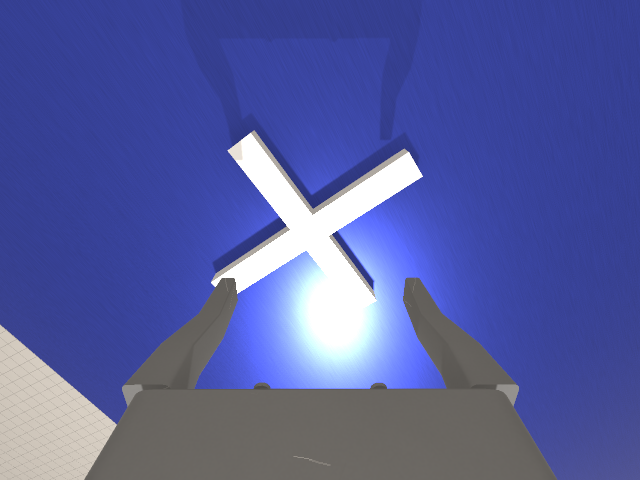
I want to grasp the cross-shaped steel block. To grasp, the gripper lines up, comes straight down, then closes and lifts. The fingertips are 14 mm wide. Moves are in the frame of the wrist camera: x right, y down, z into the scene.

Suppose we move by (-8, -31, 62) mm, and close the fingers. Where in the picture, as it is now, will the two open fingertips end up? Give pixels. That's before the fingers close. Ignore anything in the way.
(247, 231) and (370, 231)

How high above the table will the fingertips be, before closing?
16 mm

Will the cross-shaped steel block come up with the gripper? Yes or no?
No
